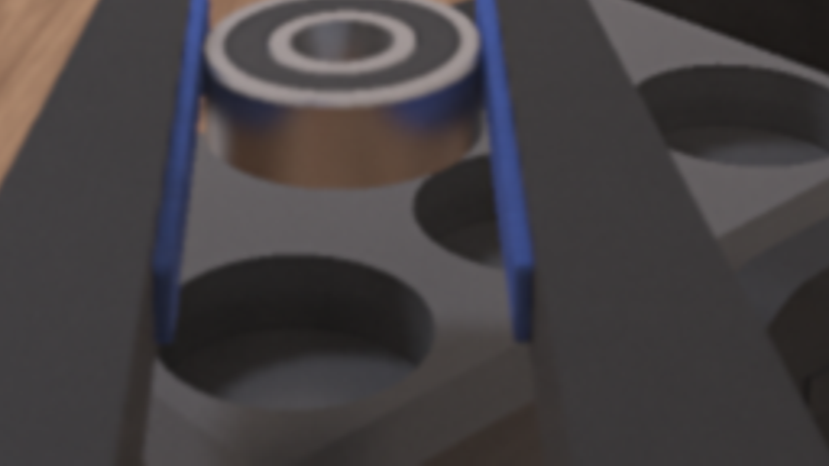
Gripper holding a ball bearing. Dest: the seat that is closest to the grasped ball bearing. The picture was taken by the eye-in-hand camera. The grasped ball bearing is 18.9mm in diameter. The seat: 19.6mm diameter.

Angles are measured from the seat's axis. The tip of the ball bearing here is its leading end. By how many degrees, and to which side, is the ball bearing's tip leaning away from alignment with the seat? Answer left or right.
2 degrees, right
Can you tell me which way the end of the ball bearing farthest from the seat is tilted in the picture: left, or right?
Left
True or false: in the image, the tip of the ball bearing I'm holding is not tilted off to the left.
True
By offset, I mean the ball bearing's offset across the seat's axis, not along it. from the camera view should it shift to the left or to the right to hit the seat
to the left
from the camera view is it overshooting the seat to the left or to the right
to the right
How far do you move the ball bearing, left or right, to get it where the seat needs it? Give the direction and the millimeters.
4 mm left
